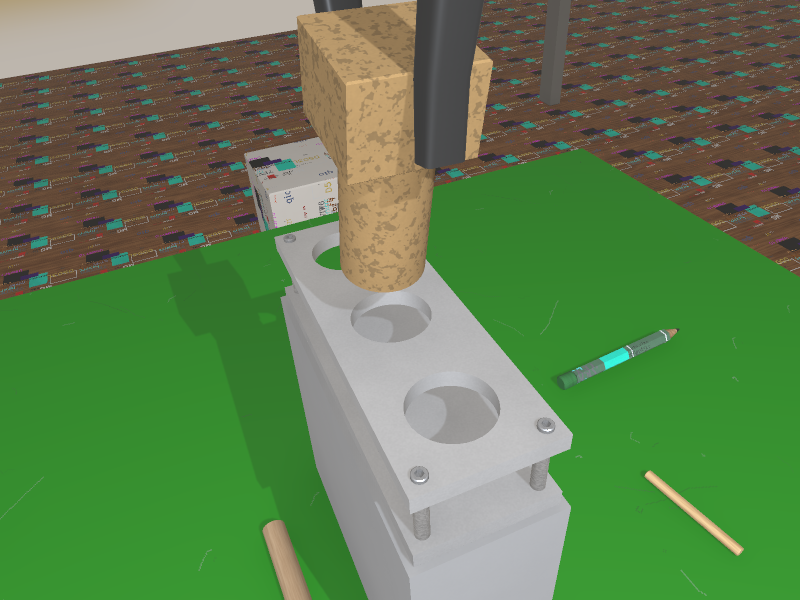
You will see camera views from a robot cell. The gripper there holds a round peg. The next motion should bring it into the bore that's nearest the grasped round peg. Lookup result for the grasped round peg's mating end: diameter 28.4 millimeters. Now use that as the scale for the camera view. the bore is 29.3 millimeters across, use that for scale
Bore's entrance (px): (391, 315)
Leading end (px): (382, 261)
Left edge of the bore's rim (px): (350, 318)
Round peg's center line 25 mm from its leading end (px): (385, 202)
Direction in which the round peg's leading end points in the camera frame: [-0.05, 0.68, 0.73]
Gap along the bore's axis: 24.3 mm
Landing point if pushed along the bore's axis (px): (387, 317)
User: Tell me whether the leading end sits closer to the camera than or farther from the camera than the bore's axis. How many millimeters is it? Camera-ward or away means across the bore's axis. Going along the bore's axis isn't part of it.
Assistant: 1.2 mm closer
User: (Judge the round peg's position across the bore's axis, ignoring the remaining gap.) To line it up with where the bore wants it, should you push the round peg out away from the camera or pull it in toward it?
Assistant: Push out
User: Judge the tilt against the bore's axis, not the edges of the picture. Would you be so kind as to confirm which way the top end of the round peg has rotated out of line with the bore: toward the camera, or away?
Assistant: Toward
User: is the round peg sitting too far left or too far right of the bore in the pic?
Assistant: too far left
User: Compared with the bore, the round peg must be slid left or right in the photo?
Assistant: Right
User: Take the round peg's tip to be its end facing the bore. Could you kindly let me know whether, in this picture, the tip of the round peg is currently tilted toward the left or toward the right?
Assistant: The tip is tilted toward the left.
